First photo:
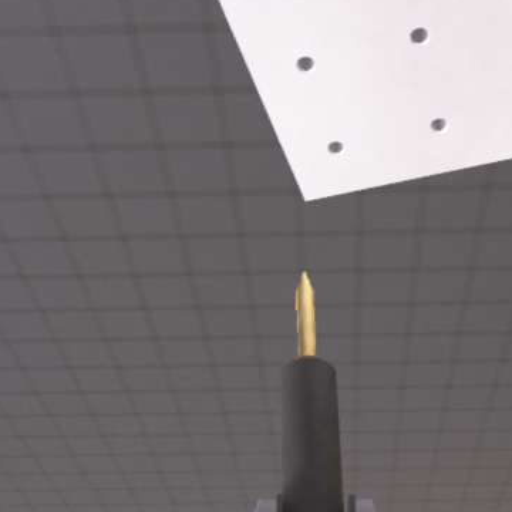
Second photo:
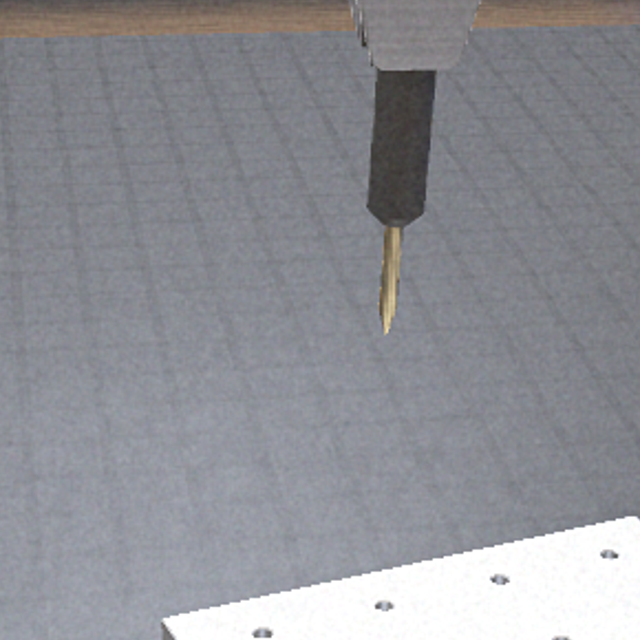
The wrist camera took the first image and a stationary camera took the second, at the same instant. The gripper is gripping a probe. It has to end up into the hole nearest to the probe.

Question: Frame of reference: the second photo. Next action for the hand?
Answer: Tilt the probe's back end 3° left, pivoting on its leading end. Move the probe 1 mm right. Then slide it straight in.
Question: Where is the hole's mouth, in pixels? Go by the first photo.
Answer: (305, 65)
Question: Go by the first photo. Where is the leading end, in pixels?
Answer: (304, 272)
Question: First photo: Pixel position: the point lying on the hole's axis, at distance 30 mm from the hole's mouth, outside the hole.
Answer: (304, 201)
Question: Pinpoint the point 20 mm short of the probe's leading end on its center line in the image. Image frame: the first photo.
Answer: (308, 386)
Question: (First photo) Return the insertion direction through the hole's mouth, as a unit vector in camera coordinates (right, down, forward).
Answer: [0.00, -0.89, 0.46]
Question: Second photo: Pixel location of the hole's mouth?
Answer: (384, 605)
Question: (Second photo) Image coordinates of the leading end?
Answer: (385, 334)
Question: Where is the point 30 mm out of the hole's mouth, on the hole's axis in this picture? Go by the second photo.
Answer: (388, 421)
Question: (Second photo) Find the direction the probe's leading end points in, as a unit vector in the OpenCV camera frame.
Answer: [-0.09, 0.85, 0.52]
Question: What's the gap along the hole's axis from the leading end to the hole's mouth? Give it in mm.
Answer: 43 mm
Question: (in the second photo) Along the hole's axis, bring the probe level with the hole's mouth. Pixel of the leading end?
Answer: (380, 605)
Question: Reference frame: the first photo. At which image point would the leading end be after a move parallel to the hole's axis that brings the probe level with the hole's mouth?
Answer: (305, 68)
